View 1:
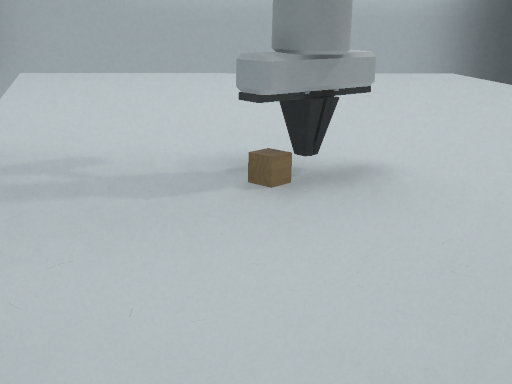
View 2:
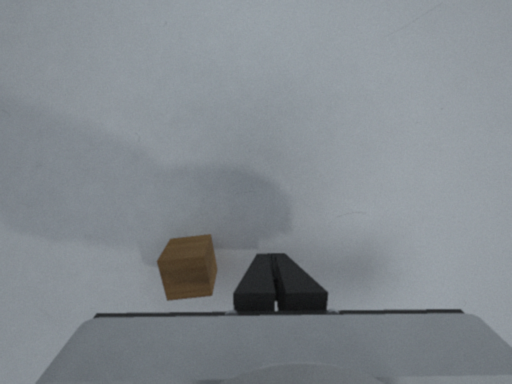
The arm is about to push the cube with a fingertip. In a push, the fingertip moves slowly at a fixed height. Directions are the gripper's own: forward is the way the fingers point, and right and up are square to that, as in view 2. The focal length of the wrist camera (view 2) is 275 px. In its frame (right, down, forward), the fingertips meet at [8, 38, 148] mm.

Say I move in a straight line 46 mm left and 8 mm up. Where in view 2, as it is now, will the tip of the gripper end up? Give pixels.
[183, 250]

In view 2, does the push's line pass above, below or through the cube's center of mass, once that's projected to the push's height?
Above it

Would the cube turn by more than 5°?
Yes
